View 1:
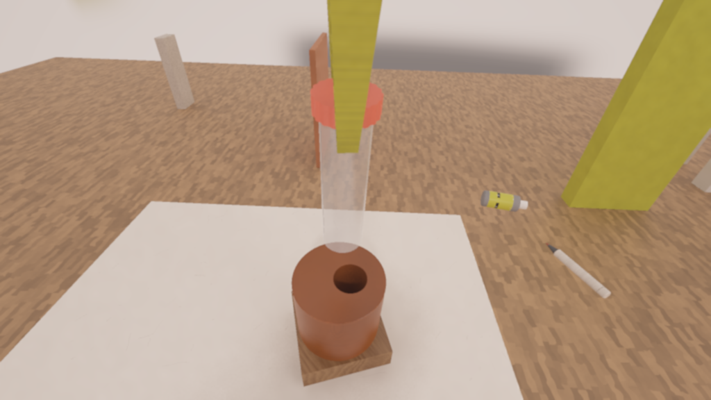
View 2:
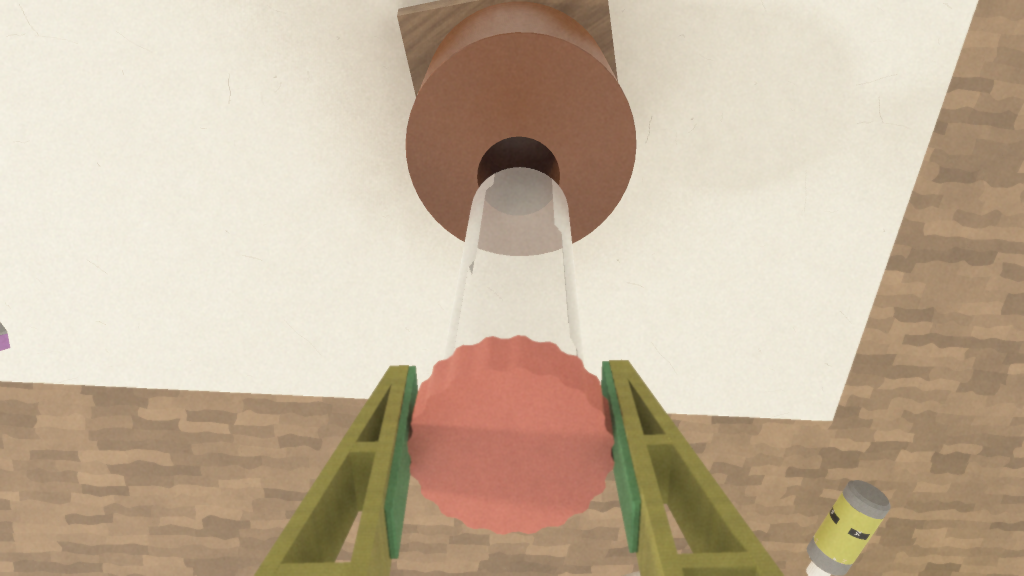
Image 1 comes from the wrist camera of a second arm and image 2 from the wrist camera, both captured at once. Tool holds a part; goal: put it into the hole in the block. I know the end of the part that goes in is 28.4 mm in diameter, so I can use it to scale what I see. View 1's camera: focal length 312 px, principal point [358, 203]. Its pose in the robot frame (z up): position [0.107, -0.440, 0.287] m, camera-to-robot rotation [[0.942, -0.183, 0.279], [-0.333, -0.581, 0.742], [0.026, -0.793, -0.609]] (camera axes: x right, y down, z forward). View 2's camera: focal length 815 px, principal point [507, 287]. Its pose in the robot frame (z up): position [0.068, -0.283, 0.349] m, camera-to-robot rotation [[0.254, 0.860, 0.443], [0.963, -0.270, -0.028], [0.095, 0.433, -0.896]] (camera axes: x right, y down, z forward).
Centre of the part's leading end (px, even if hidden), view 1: [342, 237]
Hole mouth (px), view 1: [350, 278]
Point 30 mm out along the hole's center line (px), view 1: [351, 256]
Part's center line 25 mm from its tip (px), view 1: [343, 214]
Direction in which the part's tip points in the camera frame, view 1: [-0.06, 0.71, 0.70]
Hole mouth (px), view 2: [518, 177]
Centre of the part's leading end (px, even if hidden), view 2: [519, 212]
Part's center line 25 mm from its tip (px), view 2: [518, 247]
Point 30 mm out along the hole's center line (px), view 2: [519, 207]
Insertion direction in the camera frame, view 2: [0.00, -0.45, 0.89]
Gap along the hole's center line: 54 mm
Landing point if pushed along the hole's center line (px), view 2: [517, 156]
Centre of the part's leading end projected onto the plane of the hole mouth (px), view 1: [341, 279]
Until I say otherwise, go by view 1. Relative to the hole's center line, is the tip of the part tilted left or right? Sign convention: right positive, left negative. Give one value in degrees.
-0.3
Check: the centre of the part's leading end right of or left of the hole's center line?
Left
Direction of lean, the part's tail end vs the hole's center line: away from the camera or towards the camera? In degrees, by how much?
1.6 degrees towards
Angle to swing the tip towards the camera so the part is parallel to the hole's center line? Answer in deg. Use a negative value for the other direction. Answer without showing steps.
1.6
